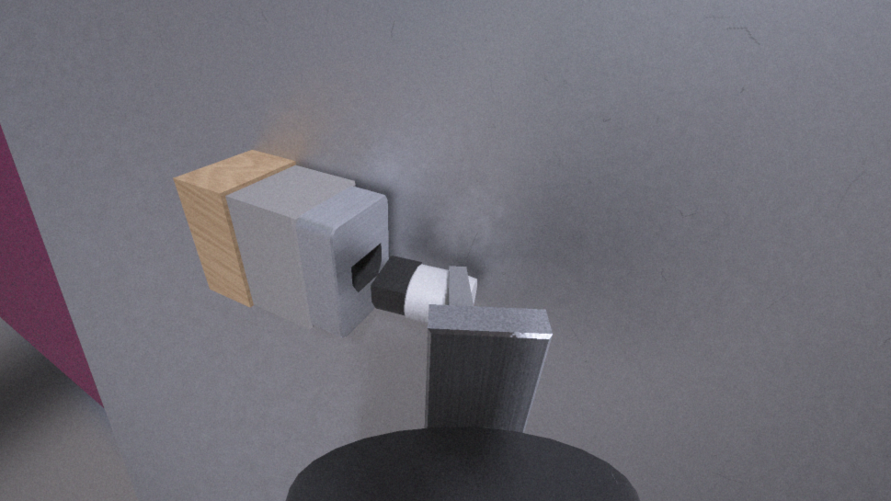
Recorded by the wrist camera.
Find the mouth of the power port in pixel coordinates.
(367, 269)
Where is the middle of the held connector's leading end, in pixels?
(381, 283)
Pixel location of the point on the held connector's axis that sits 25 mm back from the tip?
(442, 298)
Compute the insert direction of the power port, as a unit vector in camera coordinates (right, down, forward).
[-0.89, -0.29, 0.36]
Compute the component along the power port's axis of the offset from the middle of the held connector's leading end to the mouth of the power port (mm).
7.5 mm
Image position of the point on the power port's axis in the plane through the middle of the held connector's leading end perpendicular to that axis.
(383, 274)
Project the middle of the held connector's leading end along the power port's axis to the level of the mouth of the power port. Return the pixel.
(365, 277)
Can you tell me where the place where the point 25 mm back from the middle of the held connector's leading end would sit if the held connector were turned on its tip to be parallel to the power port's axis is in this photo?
(438, 304)
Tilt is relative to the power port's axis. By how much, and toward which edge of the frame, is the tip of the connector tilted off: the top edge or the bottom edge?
6° toward the bottom edge
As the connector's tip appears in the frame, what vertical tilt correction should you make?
Tip tilted up
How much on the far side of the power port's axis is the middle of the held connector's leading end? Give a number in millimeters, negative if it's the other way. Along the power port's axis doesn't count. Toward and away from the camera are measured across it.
+1.1
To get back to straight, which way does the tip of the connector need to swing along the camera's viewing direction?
Away from the camera
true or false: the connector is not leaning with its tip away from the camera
true
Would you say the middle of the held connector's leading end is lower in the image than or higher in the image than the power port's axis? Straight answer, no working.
Lower
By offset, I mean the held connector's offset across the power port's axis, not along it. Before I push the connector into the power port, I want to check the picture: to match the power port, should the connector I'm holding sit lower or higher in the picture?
higher
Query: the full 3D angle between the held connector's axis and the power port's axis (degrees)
10 deg
